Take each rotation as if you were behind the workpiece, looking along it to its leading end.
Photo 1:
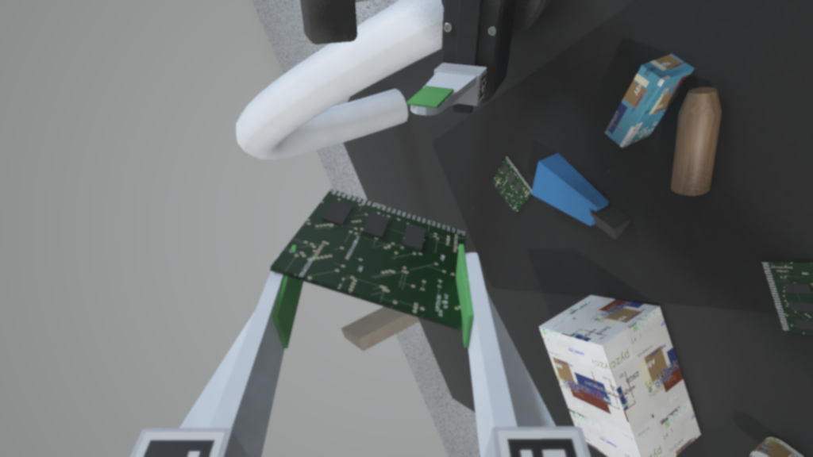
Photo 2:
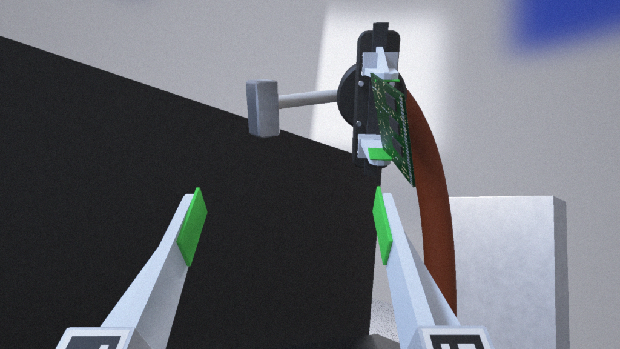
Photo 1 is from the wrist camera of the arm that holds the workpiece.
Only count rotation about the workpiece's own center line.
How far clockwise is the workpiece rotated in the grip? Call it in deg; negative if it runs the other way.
16
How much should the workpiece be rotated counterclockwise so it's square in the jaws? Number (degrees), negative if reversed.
16
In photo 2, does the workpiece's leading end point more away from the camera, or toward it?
Toward
